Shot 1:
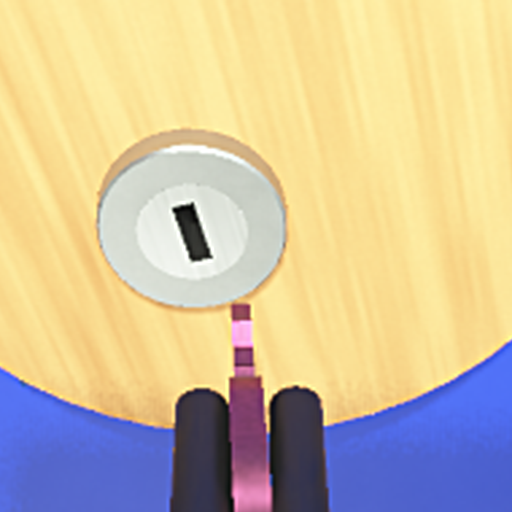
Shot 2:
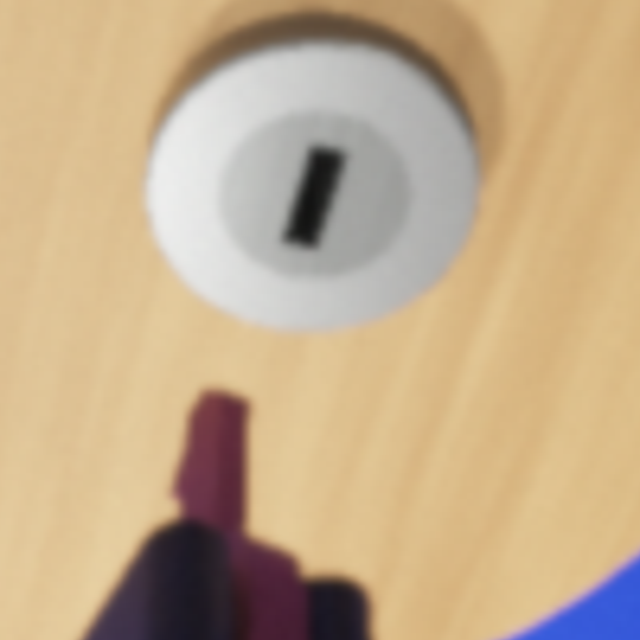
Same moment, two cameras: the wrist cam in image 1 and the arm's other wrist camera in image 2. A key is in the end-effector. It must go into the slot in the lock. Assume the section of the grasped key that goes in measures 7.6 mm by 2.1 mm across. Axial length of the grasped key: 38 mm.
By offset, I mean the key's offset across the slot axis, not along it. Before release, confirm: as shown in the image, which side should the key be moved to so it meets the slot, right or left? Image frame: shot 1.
Left
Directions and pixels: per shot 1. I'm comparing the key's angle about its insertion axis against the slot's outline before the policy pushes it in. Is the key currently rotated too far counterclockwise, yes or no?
No.
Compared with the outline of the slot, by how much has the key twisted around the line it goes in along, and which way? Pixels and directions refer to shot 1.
Clockwise, 13°.
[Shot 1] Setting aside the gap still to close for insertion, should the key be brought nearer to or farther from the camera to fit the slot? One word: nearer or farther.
farther
